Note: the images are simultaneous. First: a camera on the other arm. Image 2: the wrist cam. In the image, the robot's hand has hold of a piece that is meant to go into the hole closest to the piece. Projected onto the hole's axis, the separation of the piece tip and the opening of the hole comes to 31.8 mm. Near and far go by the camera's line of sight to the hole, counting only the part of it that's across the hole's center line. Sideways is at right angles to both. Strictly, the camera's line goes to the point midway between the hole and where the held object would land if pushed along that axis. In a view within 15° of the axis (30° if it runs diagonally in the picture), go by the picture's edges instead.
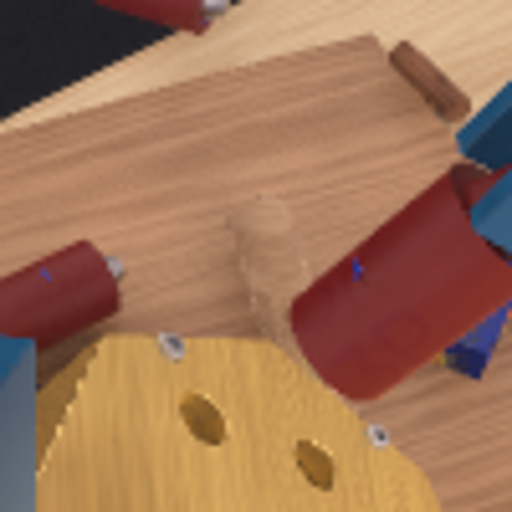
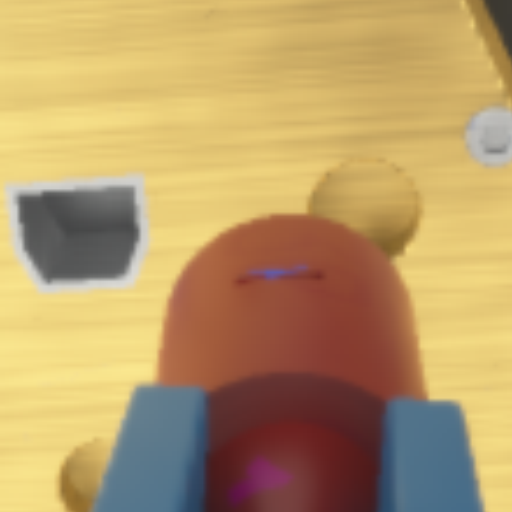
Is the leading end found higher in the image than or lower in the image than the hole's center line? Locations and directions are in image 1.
lower

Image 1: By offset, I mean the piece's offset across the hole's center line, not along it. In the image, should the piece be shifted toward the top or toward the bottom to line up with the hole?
Toward the top

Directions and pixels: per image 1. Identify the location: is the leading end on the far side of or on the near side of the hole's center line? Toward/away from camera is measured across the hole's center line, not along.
near side

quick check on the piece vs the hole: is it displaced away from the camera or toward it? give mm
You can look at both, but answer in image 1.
toward the camera, 5.9 mm

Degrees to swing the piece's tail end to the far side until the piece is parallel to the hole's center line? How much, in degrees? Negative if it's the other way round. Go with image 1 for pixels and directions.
-0.8
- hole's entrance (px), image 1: (204, 418)
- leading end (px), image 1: (313, 366)
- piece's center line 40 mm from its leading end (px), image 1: (469, 243)
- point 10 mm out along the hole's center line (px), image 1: (236, 393)
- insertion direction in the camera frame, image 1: [-0.63, 0.47, 0.62]
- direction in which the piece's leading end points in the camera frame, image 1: [-0.63, 0.49, 0.60]
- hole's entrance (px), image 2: (364, 214)
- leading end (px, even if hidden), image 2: (288, 311)
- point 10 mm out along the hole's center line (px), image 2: (365, 243)
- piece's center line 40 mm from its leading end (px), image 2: (289, 476)
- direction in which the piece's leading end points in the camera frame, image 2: [0.06, -0.44, 0.90]
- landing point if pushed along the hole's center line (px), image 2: (296, 213)
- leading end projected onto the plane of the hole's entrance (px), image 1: (204, 447)
